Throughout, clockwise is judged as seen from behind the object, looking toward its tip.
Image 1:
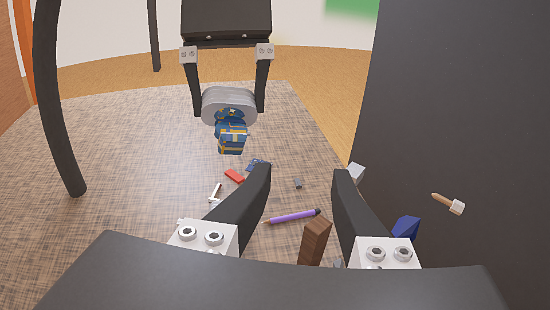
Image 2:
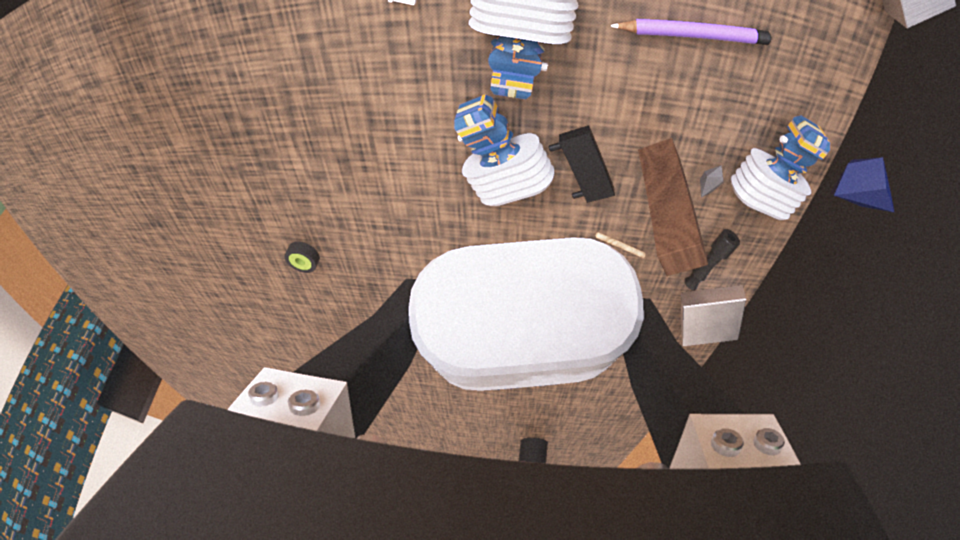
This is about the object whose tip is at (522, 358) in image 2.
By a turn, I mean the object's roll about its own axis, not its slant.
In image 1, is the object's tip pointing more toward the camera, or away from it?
Toward
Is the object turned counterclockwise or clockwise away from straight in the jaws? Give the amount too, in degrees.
10° counterclockwise
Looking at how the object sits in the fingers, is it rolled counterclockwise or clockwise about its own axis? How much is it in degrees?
10° counterclockwise
